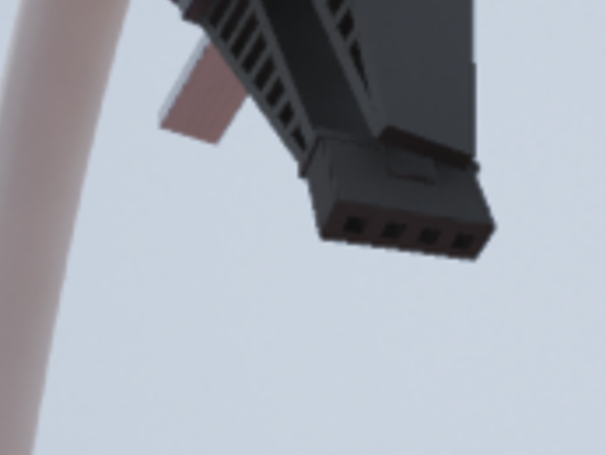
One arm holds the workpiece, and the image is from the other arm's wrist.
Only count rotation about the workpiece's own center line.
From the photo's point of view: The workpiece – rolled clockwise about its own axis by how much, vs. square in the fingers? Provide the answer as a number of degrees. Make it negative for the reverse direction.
-10
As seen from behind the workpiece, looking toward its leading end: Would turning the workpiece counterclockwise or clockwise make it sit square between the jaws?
Counterclockwise
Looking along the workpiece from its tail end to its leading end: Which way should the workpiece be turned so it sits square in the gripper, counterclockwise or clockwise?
Counterclockwise
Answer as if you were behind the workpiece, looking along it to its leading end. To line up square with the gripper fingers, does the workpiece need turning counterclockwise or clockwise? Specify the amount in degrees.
10° counterclockwise
